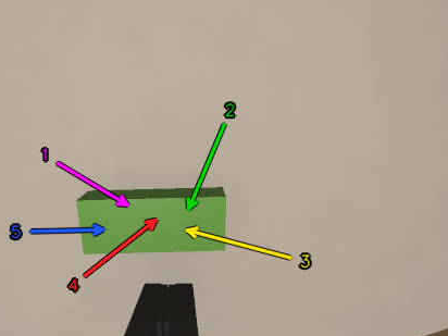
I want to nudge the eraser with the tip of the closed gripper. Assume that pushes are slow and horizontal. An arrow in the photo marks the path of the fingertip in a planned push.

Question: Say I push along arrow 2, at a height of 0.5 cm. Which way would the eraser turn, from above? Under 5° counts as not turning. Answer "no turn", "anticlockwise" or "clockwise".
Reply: clockwise

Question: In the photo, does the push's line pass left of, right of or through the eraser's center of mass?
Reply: Right of it

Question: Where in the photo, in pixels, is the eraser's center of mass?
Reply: [155, 219]

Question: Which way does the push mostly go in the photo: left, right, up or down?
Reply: down

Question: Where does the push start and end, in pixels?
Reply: From [224, 124] to [188, 208]
